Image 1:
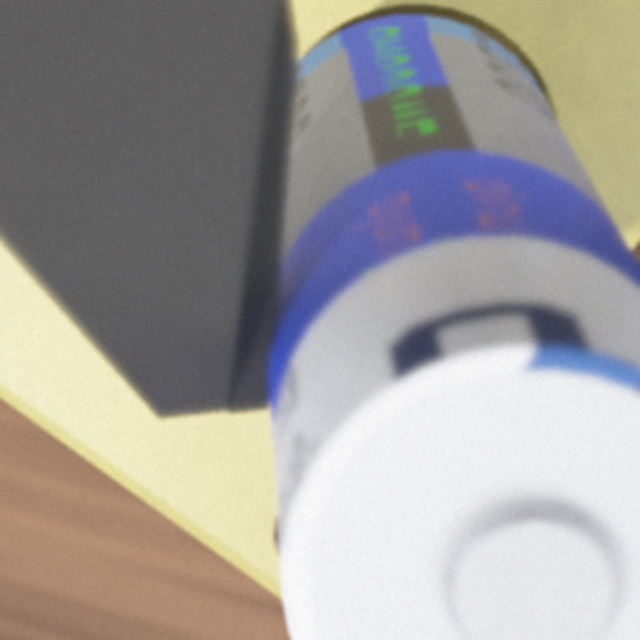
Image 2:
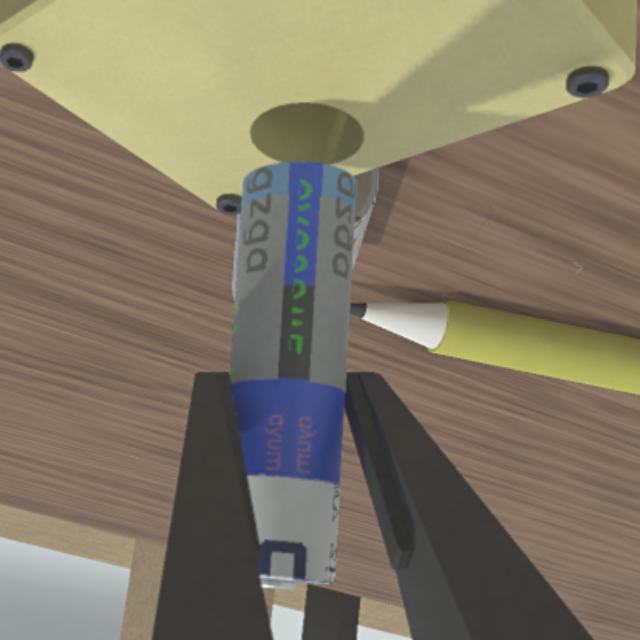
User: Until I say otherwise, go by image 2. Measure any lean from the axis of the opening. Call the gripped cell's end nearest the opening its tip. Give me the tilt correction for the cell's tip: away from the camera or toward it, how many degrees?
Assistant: Away from the camera, 10°
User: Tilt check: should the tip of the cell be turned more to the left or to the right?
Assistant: right
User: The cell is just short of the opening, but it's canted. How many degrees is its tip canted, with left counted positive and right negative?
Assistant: +3°
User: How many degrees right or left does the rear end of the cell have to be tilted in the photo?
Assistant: 3° left.
